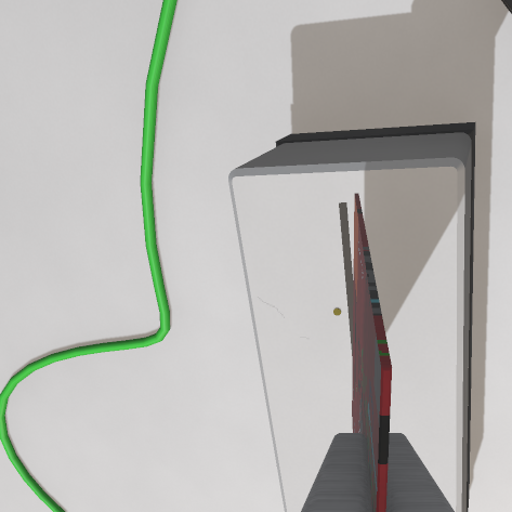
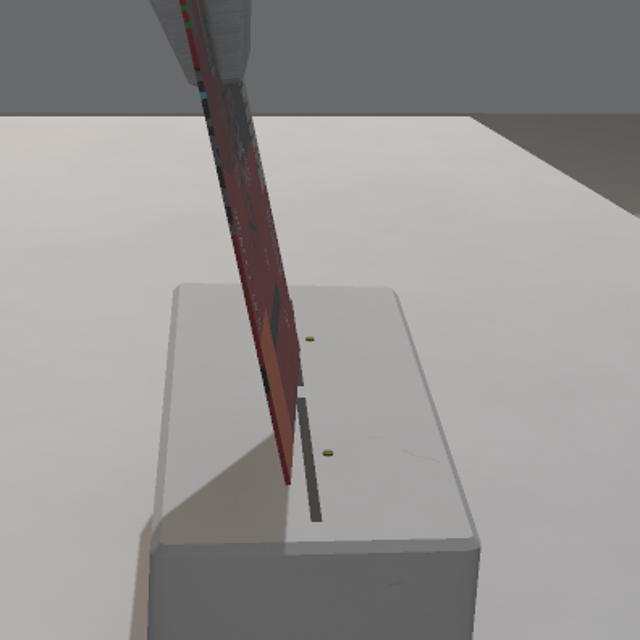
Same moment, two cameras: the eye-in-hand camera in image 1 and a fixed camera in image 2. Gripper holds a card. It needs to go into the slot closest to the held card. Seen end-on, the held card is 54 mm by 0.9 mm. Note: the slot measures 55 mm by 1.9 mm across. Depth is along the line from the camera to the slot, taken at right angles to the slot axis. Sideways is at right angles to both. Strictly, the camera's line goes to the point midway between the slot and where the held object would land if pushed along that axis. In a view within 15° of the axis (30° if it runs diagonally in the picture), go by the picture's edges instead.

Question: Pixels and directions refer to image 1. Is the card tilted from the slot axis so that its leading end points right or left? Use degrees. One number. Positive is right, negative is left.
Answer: -10.5

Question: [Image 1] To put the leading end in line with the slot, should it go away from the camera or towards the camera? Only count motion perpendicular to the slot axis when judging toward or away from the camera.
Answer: away

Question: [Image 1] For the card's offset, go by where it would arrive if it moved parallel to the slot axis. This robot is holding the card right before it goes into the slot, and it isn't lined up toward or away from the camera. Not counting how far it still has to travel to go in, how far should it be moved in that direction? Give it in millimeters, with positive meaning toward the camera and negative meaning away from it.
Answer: -5.8 mm

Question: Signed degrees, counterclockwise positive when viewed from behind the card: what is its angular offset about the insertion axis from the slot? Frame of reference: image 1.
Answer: -4.7

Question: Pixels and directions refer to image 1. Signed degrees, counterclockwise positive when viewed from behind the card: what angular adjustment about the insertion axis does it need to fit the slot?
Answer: +4.7

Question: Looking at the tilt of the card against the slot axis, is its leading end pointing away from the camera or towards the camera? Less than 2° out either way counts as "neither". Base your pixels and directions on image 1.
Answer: away

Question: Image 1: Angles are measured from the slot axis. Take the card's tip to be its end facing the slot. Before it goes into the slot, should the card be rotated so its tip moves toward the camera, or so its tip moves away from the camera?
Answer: It should be rotated so its tip moves toward the camera.
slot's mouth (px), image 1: [351, 311]
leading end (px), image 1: [354, 311]
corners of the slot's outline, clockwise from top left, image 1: [338, 204], [346, 204], [363, 402], [356, 402]
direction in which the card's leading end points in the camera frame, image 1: [0.00, -0.42, 0.91]
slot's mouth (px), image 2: [308, 454]
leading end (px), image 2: [293, 411]
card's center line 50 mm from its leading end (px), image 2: [240, 159]
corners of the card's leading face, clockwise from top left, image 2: [295, 353], [300, 352], [291, 481], [286, 482]
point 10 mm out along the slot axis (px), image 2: [310, 405]
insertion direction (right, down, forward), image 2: [-0.10, 0.96, 0.25]
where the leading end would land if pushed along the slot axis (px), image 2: [290, 465]
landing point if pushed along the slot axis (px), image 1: [363, 294]

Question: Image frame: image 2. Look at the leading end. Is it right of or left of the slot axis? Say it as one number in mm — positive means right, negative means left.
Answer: -3.1

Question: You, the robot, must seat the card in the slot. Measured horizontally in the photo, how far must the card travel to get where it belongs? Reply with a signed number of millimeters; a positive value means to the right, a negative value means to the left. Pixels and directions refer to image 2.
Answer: +3.1 mm
